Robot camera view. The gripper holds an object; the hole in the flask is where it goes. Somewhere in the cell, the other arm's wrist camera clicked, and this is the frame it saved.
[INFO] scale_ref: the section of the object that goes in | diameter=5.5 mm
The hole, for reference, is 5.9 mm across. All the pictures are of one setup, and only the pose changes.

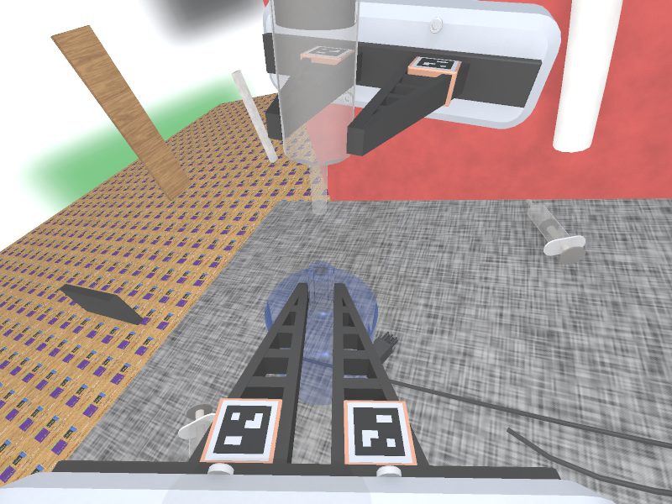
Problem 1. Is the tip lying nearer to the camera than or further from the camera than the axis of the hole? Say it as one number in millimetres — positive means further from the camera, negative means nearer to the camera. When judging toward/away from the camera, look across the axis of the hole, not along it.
0.0

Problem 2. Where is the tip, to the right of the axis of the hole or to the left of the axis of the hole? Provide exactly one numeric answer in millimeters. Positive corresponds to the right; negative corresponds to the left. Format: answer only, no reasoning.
0.0

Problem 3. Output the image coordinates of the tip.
(319, 210)

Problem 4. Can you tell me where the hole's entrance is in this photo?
(320, 270)

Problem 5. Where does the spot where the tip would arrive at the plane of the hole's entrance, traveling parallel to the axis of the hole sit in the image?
(320, 270)

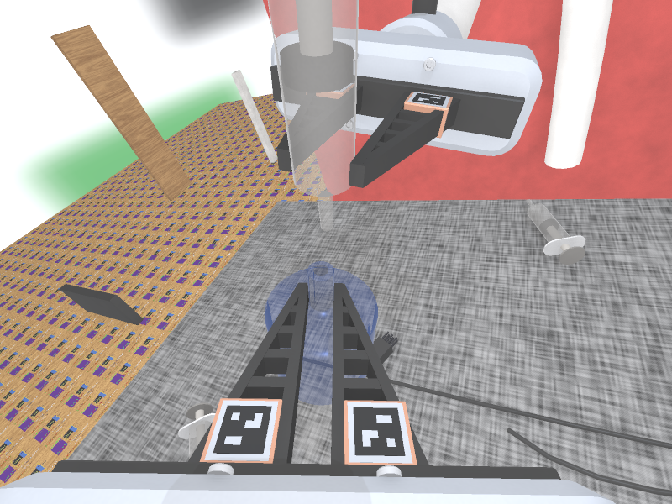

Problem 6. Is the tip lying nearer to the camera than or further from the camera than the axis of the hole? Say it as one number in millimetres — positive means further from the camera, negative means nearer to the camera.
5.5

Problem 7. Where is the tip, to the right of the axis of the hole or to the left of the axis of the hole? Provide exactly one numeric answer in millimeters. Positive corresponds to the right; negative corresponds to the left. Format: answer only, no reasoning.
2.6

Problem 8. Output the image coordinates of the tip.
(327, 227)

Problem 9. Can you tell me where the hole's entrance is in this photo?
(320, 270)

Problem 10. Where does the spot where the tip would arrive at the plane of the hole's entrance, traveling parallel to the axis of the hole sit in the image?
(327, 259)

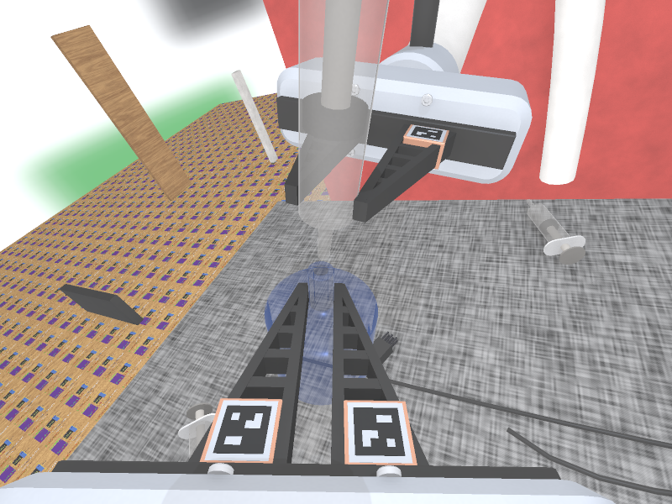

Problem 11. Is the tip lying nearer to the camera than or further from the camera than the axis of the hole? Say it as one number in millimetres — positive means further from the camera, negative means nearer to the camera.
3.0

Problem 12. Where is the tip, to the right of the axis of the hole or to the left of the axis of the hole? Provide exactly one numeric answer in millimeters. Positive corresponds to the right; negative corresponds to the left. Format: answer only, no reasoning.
1.2

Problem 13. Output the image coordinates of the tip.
(323, 255)

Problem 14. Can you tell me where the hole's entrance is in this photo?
(320, 270)

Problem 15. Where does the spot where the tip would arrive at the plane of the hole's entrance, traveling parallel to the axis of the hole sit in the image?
(323, 264)
